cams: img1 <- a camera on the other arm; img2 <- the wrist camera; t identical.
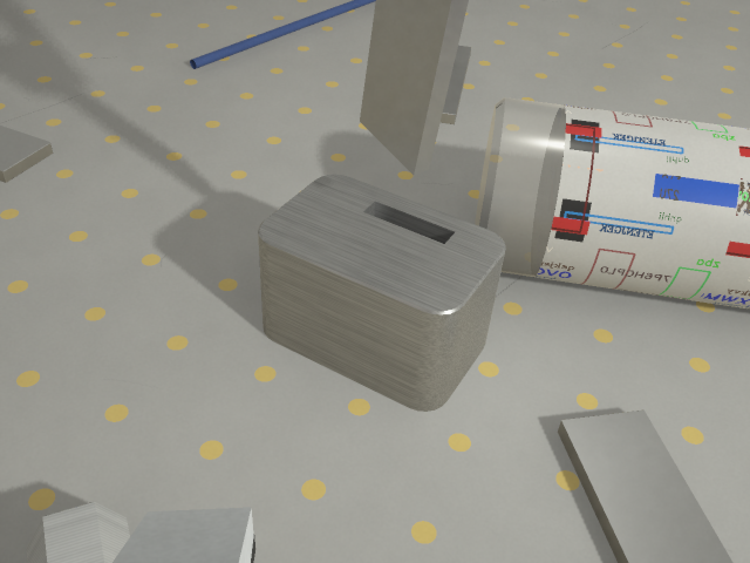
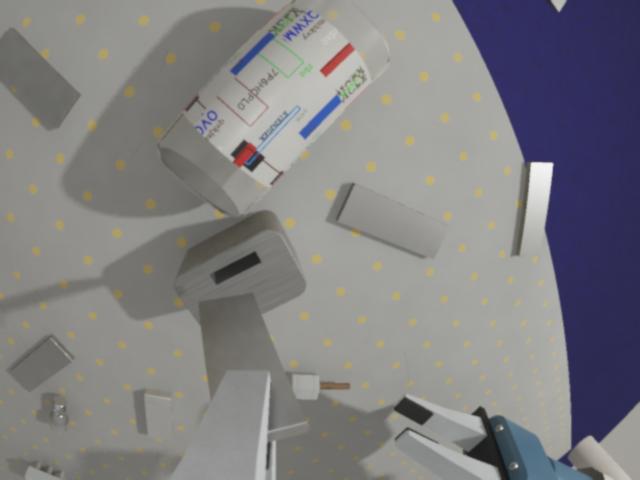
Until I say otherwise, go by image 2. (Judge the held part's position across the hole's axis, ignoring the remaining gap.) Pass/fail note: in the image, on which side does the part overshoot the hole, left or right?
Left
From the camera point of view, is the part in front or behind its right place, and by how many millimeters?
Behind, 4.5 mm
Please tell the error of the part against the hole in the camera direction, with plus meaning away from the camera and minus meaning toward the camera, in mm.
+4.5 mm
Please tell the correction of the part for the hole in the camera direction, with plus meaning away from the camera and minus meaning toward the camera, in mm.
-4.5 mm
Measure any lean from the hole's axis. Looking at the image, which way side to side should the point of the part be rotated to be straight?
Right
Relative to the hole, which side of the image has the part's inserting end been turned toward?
Left
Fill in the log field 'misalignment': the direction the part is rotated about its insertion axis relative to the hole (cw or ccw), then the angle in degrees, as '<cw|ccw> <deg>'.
cw 23
